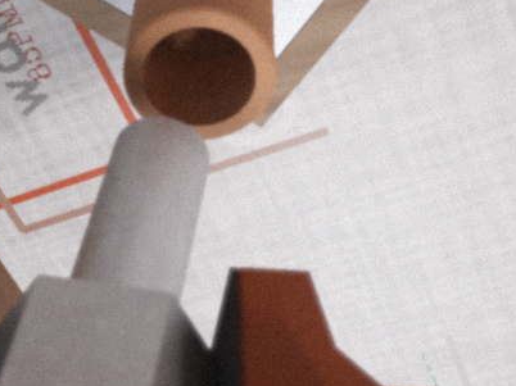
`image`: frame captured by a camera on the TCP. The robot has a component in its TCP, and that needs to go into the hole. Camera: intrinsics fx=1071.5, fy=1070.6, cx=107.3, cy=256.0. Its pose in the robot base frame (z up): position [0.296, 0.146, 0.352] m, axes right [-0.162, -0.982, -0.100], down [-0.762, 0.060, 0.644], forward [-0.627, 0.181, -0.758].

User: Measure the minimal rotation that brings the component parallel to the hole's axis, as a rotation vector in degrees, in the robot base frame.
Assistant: [6, 0, 0]

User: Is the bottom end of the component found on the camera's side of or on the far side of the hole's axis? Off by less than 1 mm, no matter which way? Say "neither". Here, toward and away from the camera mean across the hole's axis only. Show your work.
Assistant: Tip at (161, 157), hole at (198, 78)
Gap along the axis ≈ 8.2 mm
Pushed straight in, it lands at (165, 122)
Its miss has a component of 46.9 px away from the camera
Scale that way ≈ 6.51 px/mm
Offset = 46.9 / 6.51 = 7.2 mm
=> far side

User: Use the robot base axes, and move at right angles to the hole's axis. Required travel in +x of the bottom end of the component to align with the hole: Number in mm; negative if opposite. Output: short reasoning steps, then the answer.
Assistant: Move right ≈ 3.9 mm, along [-0.19, -0.98, 0.00]
Move away from the camera ≈ -7.2 mm, along [-0.98, 0.19, 0.00]
x: 3.9 × -0.19 + -7.2 × -0.98 = 6.3 mm
=> +6.3

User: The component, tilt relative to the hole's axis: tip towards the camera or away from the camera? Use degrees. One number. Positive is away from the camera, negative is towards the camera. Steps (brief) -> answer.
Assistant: Tip at (161, 157)
30 mm back along its center line: (116, 320)
If it were straight, that would be at (143, 318)
The difference has a component of 5.2 px away from the camera
At about 6.73 px/mm, that's 5.2 / 6.73 = 0.8 mm
Its back end leans asin(0.8 / 30) = 2° that way, so its tip points towards the camera
=> -2

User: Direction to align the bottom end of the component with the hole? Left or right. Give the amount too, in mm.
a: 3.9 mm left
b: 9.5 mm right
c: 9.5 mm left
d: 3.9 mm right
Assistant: d

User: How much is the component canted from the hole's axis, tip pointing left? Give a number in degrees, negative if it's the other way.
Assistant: -6

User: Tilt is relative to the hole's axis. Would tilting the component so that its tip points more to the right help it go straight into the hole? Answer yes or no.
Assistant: no

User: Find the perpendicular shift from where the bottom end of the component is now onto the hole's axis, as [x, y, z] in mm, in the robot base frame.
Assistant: [6.3, -5.2, 0.0]

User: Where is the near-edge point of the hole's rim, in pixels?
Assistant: (203, 26)

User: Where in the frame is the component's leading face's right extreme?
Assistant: (209, 164)

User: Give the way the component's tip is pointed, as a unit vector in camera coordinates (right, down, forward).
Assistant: [0.20, -0.65, 0.73]
